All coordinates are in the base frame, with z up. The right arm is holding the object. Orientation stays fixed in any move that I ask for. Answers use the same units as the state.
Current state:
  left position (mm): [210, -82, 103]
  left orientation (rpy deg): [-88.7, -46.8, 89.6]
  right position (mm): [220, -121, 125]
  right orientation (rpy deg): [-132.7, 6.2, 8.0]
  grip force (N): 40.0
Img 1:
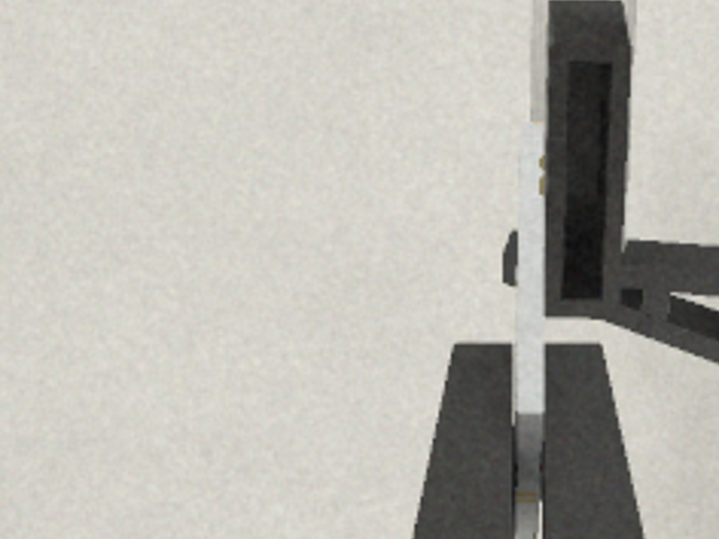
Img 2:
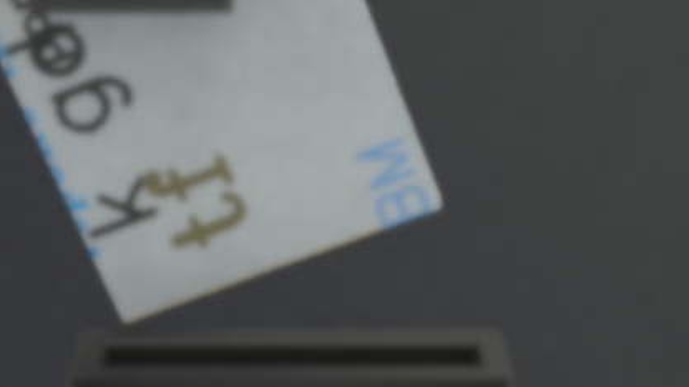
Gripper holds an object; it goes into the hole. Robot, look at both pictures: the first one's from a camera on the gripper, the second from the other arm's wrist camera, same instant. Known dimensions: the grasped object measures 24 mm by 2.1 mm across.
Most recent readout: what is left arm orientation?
[-88.7, -46.8, 89.6]
